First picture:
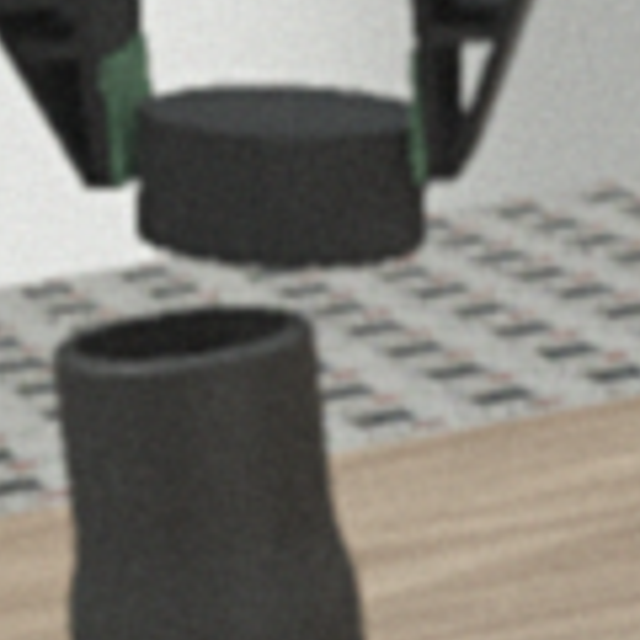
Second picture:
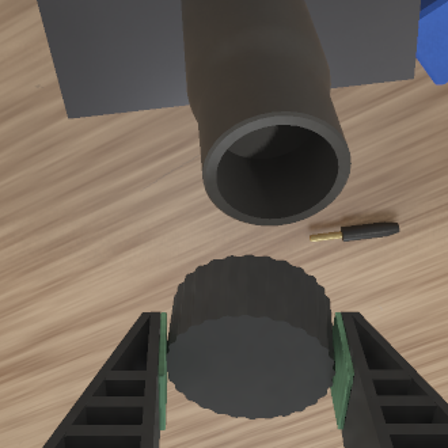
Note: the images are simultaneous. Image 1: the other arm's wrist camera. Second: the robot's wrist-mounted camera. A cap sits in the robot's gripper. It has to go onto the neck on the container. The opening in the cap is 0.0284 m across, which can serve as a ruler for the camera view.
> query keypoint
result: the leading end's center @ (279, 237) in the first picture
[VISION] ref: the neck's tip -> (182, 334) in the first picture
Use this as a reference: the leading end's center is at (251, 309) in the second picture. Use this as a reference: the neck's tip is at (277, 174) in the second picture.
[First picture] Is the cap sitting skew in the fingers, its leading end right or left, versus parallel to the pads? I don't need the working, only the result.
Left
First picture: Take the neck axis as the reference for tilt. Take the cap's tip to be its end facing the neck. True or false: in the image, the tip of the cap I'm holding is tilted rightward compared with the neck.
False
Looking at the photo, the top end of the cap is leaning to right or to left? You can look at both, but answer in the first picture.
right
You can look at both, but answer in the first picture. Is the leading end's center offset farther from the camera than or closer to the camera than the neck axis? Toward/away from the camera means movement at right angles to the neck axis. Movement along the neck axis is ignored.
Farther
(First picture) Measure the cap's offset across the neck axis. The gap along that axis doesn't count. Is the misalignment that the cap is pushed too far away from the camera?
Yes
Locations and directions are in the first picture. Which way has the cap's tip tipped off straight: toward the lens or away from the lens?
Away from the lens, by 2.0°.
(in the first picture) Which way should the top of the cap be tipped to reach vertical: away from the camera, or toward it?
away
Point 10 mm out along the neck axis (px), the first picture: (170, 238)
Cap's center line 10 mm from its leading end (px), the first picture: (282, 149)
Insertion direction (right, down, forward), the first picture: [0.11, 0.97, 0.24]
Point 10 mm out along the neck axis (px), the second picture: (285, 212)
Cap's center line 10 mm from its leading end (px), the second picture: (249, 350)
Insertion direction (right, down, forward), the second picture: [-0.06, -0.59, 0.81]
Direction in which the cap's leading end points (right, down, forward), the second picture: [0.09, -0.59, 0.80]
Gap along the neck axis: 2.5 mm
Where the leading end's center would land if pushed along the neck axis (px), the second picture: (250, 300)
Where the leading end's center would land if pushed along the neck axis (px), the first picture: (282, 259)
